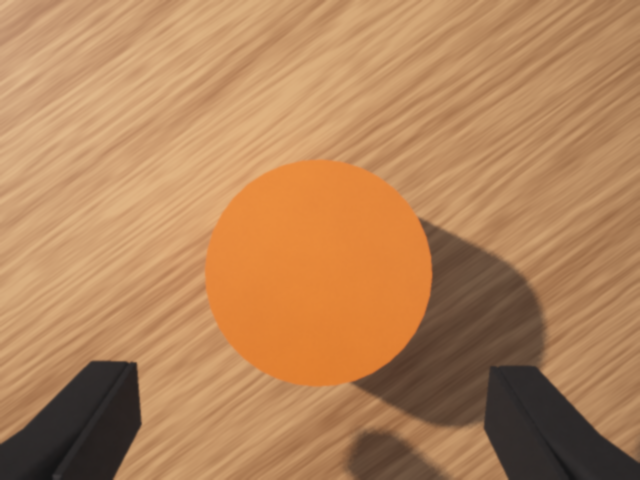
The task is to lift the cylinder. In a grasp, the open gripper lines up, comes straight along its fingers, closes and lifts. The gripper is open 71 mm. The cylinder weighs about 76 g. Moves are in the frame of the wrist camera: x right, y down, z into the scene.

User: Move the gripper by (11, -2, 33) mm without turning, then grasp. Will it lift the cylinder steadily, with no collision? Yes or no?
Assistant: No

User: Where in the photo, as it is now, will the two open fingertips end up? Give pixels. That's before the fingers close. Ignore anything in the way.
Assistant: (221, 352) and (491, 355)

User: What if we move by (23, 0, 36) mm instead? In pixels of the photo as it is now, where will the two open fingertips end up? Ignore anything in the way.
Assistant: (267, 357) and (532, 360)

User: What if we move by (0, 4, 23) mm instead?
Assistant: (170, 383) and (458, 387)
